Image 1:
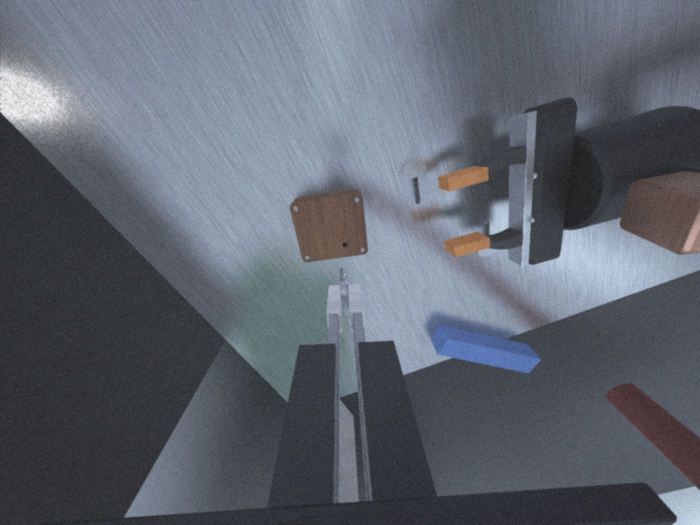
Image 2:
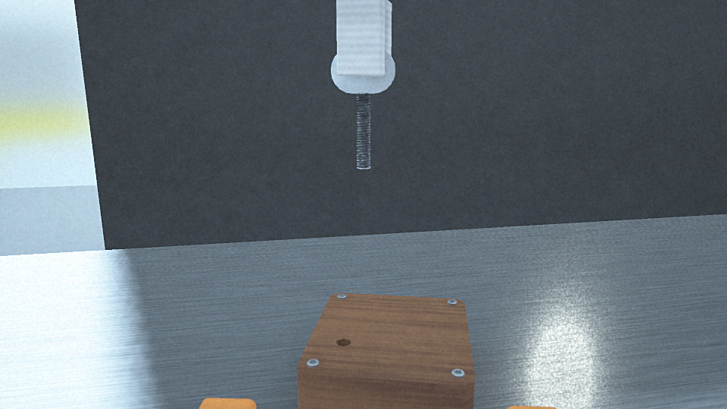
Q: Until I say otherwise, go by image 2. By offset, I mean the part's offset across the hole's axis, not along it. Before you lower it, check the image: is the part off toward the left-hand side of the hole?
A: No

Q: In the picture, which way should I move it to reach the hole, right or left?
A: left
